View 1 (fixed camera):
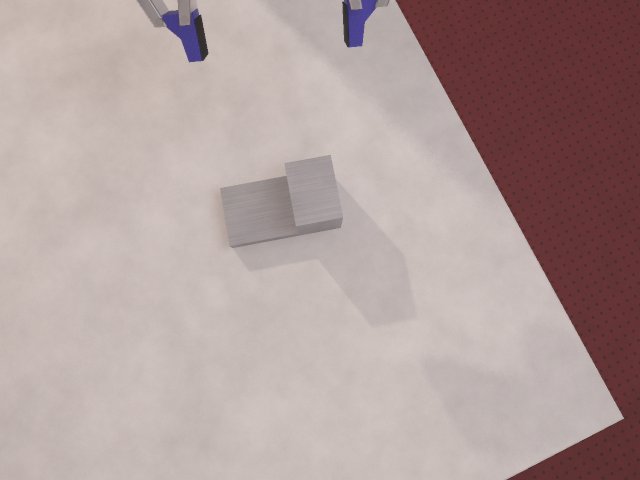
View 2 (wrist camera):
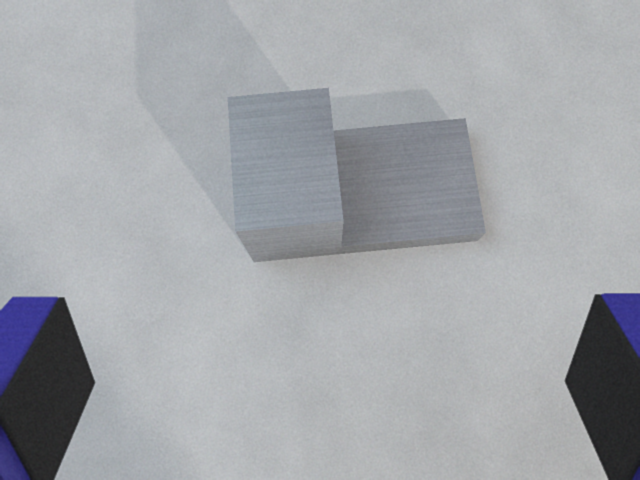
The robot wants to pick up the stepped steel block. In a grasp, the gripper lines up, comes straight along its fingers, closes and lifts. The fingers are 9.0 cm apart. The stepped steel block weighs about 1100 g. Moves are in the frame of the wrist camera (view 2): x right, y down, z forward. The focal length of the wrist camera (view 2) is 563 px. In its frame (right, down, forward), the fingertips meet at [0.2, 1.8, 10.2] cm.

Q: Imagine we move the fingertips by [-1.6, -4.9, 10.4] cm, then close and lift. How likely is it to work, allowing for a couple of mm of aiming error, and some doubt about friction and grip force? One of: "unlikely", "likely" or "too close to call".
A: too close to call

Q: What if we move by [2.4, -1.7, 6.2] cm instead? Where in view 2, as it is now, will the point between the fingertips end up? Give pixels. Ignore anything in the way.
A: [406, 243]
